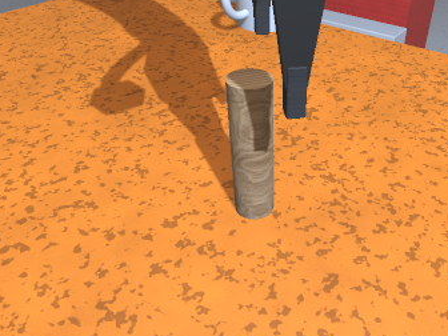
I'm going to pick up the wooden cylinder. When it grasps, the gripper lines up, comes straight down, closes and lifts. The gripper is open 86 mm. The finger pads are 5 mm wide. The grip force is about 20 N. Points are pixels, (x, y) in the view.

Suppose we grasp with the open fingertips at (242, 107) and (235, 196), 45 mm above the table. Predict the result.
It's held firmly, and lifts cleanly.
